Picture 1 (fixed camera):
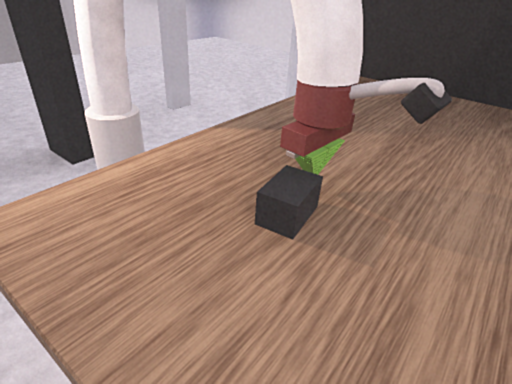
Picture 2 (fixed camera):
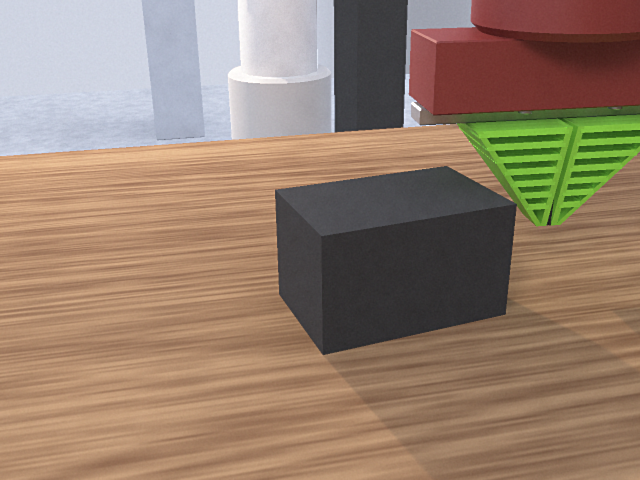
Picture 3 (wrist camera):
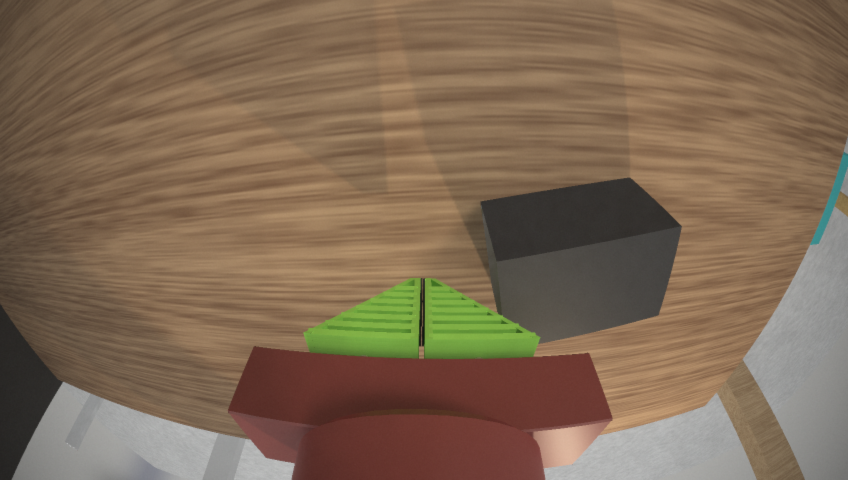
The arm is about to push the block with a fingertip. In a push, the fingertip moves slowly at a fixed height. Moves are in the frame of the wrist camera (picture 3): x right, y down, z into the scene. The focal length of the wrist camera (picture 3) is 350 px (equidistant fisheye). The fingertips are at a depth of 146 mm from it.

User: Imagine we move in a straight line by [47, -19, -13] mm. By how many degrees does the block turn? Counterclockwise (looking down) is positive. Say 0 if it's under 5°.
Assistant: -17

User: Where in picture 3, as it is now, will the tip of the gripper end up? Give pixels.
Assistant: [542, 245]

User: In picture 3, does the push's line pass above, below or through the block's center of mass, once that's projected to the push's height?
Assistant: Above it

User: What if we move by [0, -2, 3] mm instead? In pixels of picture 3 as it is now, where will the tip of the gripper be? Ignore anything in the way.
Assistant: [422, 285]

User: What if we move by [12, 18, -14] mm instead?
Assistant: [452, 339]
